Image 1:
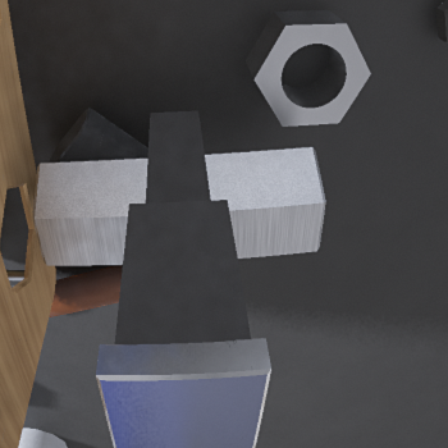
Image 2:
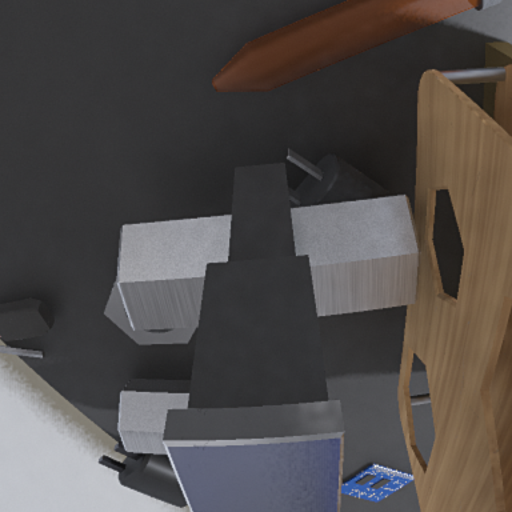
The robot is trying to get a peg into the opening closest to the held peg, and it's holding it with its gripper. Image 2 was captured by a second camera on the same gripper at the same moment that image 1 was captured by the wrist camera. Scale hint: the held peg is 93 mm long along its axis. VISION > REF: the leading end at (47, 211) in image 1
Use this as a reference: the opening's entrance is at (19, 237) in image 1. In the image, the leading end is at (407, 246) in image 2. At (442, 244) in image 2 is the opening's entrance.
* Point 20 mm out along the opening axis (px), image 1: (75, 237)
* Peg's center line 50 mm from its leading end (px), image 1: (189, 206)
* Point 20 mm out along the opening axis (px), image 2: (381, 252)
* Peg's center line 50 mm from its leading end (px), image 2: (258, 264)
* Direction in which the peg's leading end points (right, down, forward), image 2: [0.99, -0.11, -0.09]
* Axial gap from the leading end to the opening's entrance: 9.5 mm
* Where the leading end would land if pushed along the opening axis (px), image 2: (433, 243)
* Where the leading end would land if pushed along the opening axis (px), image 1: (22, 211)
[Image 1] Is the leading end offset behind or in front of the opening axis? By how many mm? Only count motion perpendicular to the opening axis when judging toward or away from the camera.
Behind, 3.4 mm
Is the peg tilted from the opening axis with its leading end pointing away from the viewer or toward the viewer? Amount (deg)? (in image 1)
Away, 1 deg
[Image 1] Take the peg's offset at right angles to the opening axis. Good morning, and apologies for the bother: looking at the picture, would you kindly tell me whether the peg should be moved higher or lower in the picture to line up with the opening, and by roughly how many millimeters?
Lower, by 9.0 mm
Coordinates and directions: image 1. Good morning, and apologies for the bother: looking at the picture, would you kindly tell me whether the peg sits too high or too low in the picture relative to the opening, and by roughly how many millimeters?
Too high, by 9.0 mm
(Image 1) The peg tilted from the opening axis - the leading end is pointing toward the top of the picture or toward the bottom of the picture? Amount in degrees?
Down, 1 deg
